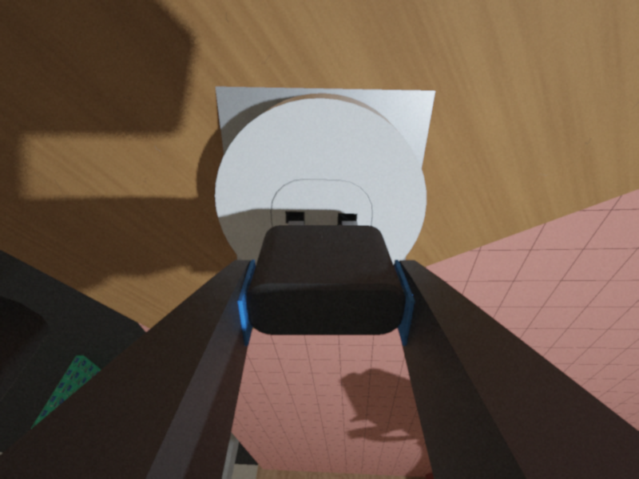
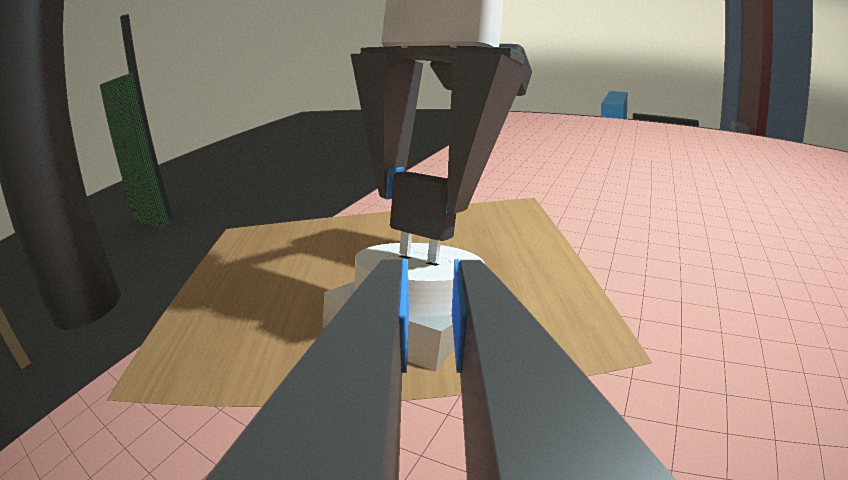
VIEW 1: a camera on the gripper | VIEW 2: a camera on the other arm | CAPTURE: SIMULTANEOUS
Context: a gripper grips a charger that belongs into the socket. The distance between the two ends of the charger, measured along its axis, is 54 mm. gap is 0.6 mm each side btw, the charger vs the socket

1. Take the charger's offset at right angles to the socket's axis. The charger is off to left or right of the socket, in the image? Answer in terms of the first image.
Right

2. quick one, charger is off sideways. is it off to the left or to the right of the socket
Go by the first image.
to the right

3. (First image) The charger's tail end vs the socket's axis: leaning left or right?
Right

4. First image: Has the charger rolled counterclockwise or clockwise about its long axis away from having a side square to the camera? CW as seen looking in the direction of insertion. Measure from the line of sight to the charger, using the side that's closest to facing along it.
Clockwise

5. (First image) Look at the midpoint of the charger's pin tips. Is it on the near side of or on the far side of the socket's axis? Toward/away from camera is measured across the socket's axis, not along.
Far side

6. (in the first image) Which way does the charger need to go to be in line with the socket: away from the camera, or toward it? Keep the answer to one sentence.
It needs to go toward the camera.

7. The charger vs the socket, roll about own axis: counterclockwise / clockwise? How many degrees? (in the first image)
Counterclockwise, 1°
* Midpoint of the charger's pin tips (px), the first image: (322, 225)
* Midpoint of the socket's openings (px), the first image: (321, 218)
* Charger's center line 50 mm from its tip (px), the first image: (325, 304)
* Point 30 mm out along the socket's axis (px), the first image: (317, 256)
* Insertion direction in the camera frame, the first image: [0.05, -0.49, 0.87]
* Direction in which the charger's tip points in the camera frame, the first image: [0.00, -0.49, 0.87]
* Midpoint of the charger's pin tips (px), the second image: (418, 257)
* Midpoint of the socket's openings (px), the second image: (418, 260)
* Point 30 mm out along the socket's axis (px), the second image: (421, 215)
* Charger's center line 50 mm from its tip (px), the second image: (425, 182)
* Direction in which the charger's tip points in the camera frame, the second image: [-0.10, 0.96, 0.26]
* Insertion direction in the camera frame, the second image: [-0.05, 0.97, 0.23]
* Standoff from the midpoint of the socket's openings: 2.2 mm
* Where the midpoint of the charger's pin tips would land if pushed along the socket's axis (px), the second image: (418, 261)
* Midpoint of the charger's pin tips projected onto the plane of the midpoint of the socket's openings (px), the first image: (323, 222)

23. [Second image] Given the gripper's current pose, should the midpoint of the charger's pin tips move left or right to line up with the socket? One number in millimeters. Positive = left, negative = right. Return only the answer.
-0.2
